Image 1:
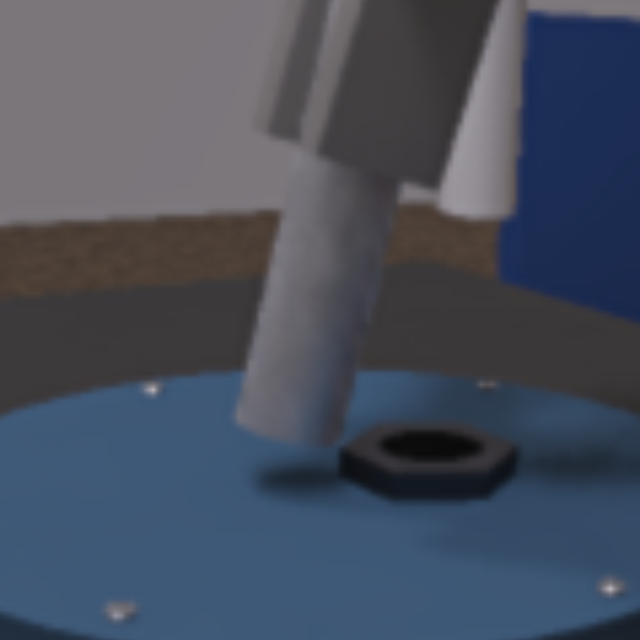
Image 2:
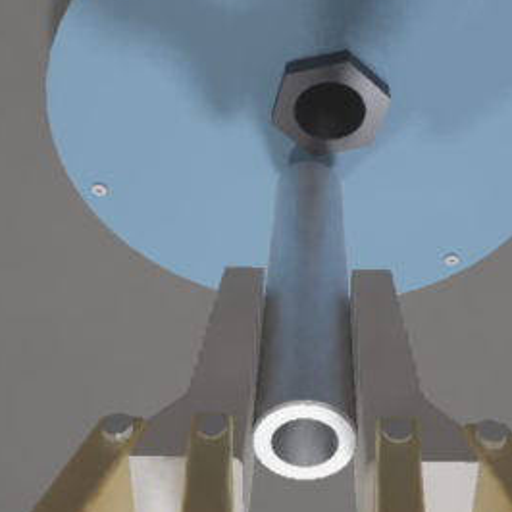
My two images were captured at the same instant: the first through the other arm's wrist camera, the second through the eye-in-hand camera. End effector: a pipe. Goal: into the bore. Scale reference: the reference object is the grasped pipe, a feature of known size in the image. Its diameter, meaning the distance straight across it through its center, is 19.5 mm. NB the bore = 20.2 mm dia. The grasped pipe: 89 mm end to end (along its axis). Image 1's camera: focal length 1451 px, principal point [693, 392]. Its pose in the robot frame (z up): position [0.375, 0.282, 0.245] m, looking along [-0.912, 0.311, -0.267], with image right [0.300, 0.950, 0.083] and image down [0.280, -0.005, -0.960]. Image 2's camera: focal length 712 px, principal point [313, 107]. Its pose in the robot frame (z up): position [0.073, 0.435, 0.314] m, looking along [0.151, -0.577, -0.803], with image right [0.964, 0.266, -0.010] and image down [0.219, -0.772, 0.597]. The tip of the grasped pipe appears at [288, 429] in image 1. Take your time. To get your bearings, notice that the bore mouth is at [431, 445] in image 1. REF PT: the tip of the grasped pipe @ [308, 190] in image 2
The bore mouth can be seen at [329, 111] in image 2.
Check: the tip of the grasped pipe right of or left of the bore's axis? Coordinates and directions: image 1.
left
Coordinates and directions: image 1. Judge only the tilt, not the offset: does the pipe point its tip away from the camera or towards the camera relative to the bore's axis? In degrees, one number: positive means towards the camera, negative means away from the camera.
4
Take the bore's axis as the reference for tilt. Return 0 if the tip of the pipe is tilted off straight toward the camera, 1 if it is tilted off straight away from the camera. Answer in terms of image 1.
0
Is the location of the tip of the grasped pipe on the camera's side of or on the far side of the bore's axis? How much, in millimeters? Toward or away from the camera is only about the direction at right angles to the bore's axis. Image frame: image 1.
camera's side, 4 mm
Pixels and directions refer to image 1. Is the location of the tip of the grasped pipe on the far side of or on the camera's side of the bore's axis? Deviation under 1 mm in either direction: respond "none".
camera's side
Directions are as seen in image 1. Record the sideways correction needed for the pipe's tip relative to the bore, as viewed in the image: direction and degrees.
Right, 12°
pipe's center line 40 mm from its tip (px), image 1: [338, 220]
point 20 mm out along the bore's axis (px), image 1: [434, 345]
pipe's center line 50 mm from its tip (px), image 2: [306, 301]
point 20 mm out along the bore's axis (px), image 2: [330, 158]
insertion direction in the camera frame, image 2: [0.01, -0.60, 0.80]
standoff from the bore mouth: 4 mm
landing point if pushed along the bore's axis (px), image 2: [308, 180]
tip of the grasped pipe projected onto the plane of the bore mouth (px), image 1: [288, 450]
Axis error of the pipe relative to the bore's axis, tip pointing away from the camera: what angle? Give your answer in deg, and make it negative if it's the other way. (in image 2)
13
